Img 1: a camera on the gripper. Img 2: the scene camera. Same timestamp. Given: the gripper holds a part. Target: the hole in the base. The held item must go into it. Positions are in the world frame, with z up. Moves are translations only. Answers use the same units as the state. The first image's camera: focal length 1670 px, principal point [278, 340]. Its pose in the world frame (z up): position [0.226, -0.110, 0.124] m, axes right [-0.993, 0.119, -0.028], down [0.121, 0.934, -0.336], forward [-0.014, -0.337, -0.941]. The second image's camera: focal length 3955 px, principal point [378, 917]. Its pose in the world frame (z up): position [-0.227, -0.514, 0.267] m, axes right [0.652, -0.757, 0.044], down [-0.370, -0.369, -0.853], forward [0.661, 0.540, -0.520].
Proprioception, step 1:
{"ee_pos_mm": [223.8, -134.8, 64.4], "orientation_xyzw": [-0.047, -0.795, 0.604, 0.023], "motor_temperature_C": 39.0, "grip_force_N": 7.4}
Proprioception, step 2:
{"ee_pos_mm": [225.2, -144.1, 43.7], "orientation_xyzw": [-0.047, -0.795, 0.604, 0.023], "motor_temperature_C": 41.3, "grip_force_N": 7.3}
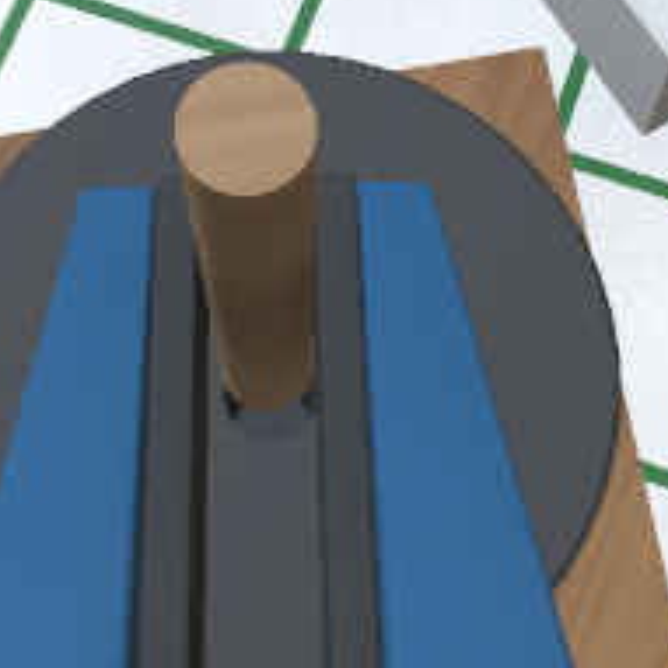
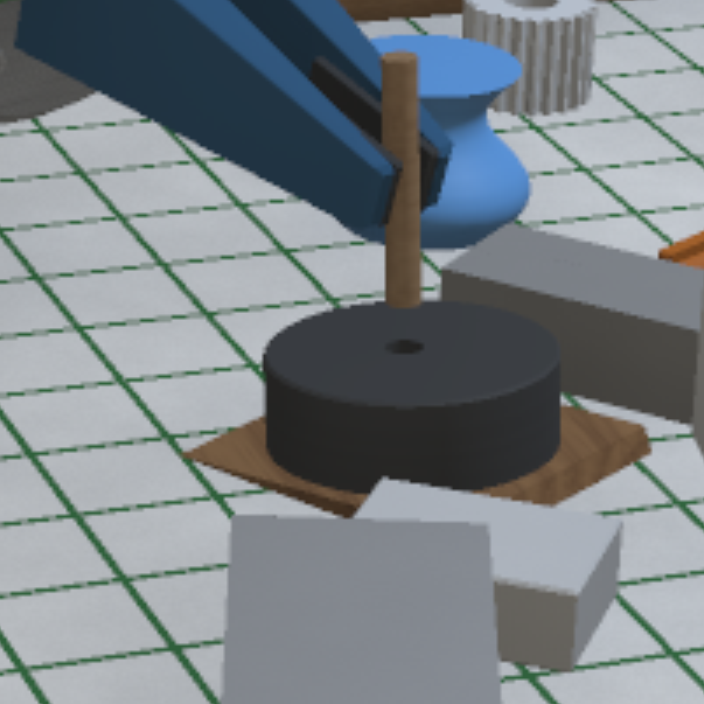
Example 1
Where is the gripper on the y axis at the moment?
-144.1
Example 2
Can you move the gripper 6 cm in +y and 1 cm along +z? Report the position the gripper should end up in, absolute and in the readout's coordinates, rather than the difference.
[225.2, -84.1, 53.7]
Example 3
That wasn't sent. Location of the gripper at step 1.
[223.8, -134.8, 64.4]
